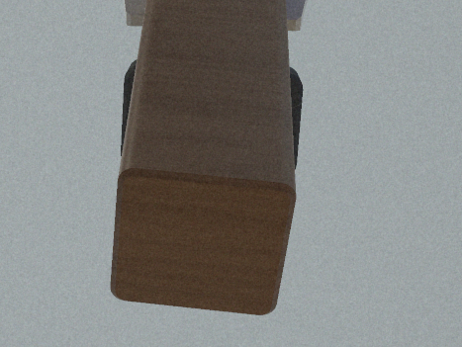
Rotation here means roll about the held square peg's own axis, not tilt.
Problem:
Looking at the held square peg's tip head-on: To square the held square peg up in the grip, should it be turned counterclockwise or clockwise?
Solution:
Counterclockwise
